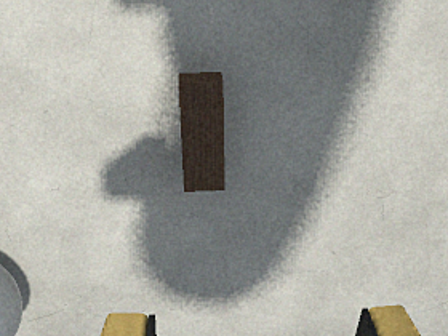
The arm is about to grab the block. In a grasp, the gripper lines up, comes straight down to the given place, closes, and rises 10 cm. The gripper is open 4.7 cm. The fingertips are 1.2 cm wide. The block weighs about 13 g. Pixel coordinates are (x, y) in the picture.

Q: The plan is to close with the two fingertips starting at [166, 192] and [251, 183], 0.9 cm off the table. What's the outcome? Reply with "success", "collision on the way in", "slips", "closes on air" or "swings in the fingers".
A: success
